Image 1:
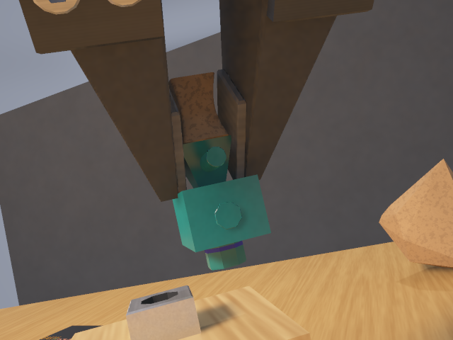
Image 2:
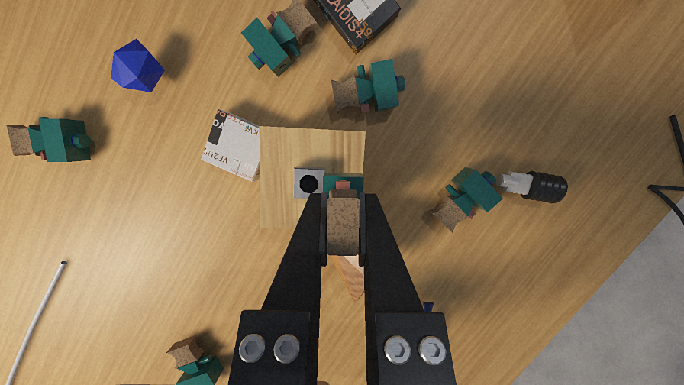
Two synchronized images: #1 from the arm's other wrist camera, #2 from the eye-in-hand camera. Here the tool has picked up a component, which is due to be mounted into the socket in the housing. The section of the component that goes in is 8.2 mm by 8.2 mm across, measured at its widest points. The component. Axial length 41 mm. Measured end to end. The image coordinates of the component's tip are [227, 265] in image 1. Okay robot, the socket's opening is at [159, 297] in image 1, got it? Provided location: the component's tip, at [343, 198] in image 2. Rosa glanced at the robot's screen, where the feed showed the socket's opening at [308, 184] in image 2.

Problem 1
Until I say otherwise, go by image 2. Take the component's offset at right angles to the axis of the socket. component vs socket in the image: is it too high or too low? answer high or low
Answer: low

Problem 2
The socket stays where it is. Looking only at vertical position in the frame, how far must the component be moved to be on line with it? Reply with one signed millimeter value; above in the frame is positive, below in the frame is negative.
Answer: +6 mm

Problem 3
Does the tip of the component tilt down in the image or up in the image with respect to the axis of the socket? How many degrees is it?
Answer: 0°
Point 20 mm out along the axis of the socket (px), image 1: [141, 212]
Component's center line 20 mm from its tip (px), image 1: [207, 178]
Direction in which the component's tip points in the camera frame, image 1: [0.22, 0.97, -0.07]
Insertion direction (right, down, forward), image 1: [0.22, 0.97, -0.07]
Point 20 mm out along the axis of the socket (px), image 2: [302, 192]
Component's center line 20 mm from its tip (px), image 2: [343, 209]
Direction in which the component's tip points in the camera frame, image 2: [0.01, -0.20, 0.98]
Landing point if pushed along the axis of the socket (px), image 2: [343, 197]
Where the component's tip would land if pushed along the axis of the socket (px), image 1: [231, 283]

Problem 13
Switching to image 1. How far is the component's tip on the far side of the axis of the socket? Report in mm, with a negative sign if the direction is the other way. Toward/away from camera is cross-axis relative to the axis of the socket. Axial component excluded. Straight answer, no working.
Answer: -4

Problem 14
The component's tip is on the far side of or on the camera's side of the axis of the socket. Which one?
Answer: Camera's side
